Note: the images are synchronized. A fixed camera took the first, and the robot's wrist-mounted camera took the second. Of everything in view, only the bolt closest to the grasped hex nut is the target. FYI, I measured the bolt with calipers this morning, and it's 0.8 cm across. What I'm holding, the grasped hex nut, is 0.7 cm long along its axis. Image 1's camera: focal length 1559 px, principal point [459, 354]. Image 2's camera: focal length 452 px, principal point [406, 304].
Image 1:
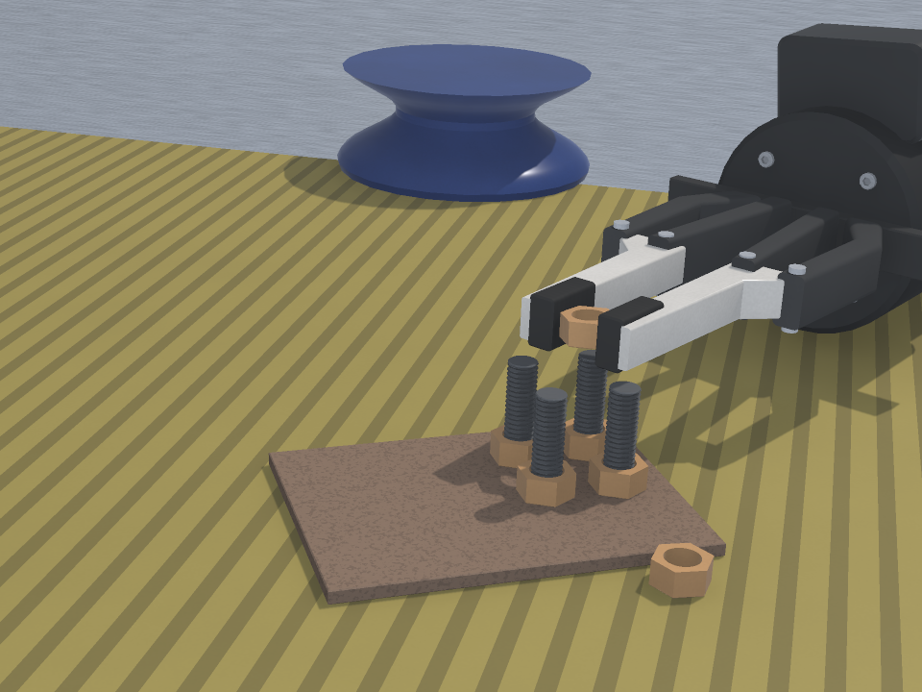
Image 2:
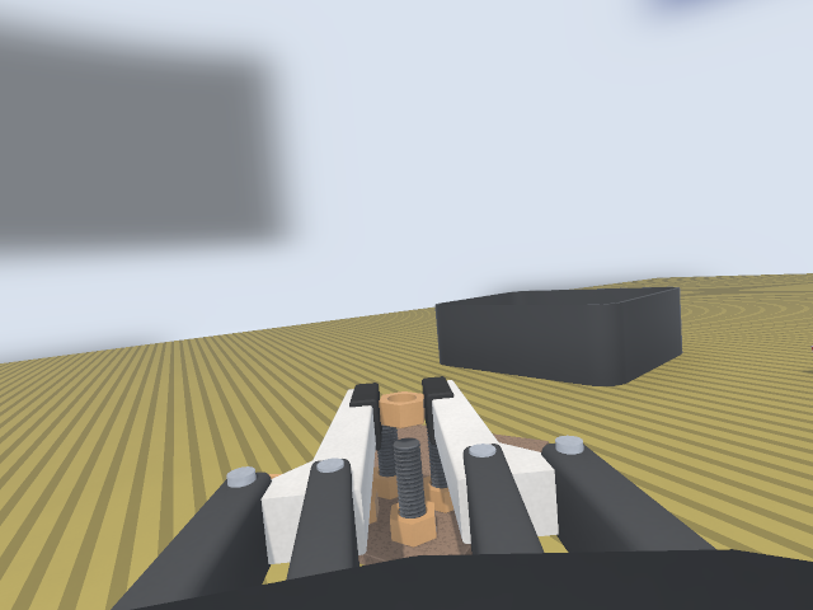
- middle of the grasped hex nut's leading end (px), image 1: [587, 340]
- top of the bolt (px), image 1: [593, 355]
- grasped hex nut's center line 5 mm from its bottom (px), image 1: [588, 321]
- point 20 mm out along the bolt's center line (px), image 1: [599, 281]
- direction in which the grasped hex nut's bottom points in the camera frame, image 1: [-0.01, 0.94, 0.35]
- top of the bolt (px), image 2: [406, 442]
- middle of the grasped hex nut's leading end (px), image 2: [403, 420]
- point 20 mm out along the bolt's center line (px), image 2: [400, 374]
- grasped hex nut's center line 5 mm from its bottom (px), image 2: [402, 403]
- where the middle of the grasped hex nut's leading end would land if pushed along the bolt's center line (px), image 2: [404, 437]
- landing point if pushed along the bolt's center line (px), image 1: [586, 359]
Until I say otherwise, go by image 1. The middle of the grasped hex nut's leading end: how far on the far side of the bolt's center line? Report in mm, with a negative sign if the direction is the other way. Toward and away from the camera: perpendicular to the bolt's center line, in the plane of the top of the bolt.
-3.5
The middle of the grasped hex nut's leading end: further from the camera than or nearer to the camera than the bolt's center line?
nearer
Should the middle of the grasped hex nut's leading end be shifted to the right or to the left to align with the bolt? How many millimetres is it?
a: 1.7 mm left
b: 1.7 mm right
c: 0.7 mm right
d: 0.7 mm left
b
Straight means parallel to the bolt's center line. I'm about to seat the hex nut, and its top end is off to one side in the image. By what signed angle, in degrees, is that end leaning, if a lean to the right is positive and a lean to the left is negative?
-1.9°
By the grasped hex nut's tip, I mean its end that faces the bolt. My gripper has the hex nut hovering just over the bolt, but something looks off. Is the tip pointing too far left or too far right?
Too far right.
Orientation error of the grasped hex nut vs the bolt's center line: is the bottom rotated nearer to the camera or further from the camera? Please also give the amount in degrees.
nearer, 1.3°
